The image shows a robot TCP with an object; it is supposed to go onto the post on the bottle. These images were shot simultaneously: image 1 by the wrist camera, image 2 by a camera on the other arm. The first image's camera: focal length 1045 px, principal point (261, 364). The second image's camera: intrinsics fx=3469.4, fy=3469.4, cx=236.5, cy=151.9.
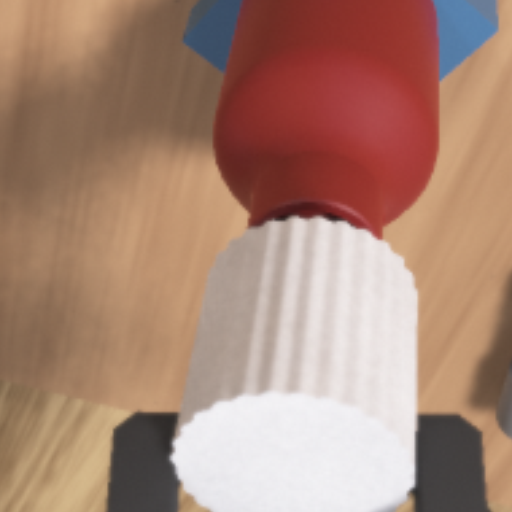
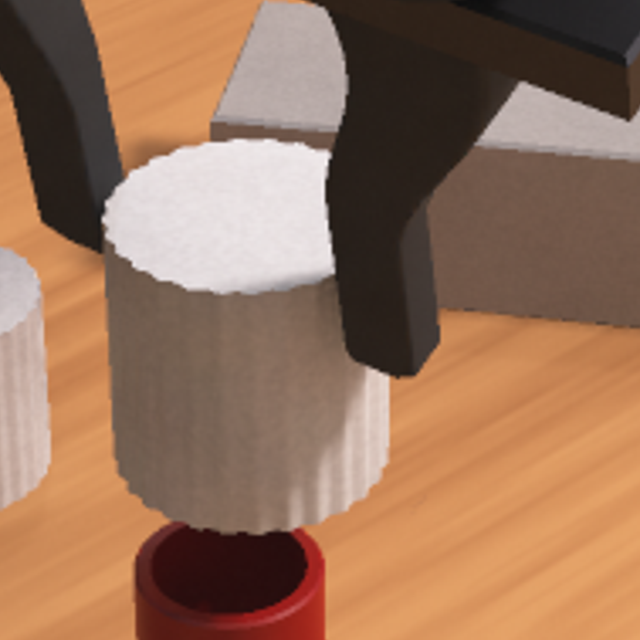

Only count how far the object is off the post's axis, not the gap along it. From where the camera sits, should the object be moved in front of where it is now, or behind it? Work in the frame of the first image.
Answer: behind
